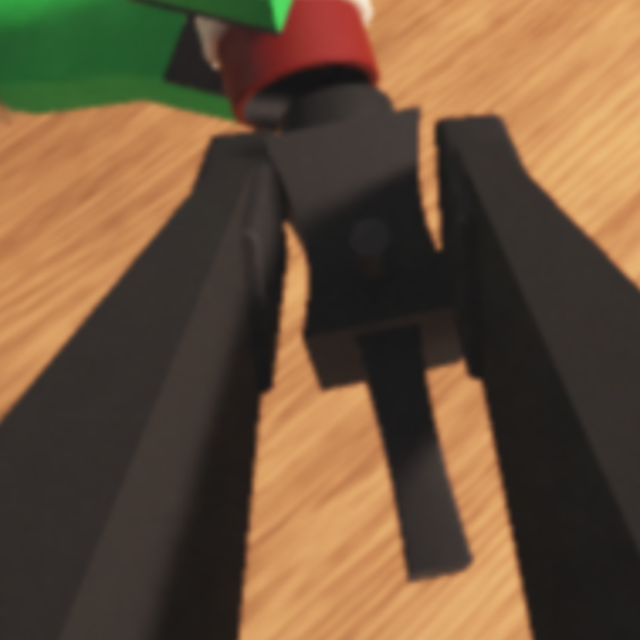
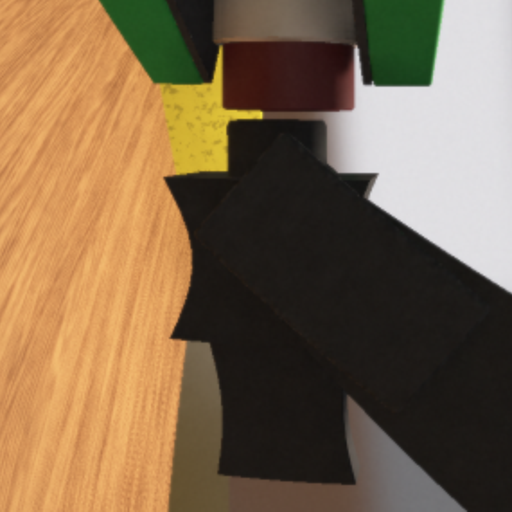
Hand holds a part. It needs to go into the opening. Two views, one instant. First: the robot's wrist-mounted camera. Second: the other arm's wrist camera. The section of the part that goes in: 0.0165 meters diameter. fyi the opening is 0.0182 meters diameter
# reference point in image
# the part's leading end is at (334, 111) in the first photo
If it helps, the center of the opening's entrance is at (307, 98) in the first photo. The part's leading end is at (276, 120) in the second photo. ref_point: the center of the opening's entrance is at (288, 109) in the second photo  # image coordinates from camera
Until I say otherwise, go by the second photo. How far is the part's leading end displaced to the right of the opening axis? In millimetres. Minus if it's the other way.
-1.9
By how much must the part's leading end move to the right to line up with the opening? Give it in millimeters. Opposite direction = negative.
1.9
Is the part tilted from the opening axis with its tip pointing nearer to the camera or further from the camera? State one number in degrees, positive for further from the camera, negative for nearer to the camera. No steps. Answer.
4.1
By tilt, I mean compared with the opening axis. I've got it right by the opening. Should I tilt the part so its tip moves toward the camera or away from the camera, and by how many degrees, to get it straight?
Tip toward the camera, 4.1°
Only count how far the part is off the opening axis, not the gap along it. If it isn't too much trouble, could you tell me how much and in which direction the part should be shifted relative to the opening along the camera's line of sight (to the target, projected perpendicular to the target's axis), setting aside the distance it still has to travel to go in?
3.7 mm toward the camera
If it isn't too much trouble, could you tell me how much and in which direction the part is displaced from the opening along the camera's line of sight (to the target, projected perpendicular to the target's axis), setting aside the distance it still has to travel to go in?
3.7 mm away from the camera
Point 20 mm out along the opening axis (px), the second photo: (289, 233)
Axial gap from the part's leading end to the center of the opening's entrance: 1.9 mm
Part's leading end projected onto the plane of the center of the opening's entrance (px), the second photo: (276, 108)
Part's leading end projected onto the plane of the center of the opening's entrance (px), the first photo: (331, 99)
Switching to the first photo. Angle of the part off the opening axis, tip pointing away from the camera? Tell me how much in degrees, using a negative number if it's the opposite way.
1.3
